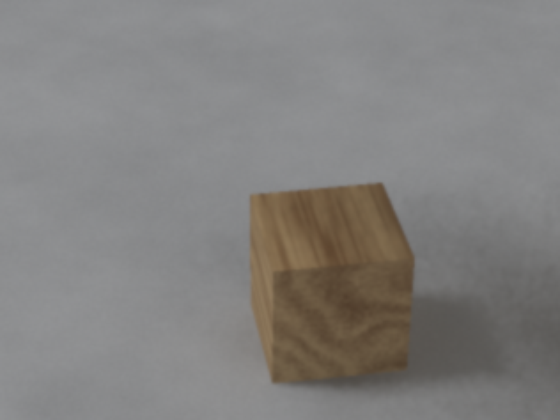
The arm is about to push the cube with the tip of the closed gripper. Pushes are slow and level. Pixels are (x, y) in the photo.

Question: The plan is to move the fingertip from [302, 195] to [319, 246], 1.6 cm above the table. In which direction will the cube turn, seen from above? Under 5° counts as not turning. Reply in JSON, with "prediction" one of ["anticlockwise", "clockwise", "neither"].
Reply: {"prediction": "neither"}
